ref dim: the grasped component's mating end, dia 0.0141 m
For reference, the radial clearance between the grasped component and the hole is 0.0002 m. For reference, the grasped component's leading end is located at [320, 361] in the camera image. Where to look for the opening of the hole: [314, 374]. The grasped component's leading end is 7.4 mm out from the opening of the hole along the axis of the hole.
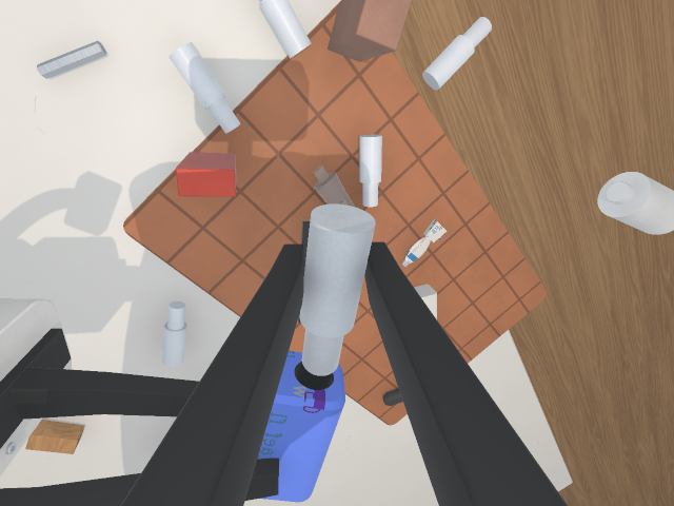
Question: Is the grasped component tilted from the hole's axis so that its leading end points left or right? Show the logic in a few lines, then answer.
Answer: Leading end at [320, 361]
50 mm back along its center line: [338, 250]
If it were straight, that would be at [355, 245]
The difference has a component of 14.7 px left
At about 3.14 px/mm, that's 14.7 / 3.14 = 4.7 mm
Its back end leans asin(4.7 / 50) = 5° that way, so its leading end points right
Answer: Right

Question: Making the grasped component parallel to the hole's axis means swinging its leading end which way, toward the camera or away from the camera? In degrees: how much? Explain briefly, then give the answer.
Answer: If it were straight, the grasped component would be seen about 49° from end-on
It's seen about 42° from end-on
Its back end leans 49 - 42 = 7° toward the camera, so its leading end points away from the camera
Answer: Toward, 7°

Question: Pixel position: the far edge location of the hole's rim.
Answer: [317, 362]

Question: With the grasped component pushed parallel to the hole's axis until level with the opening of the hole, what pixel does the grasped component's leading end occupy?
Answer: [315, 376]

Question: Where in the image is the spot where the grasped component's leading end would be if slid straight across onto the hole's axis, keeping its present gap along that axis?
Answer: [318, 359]
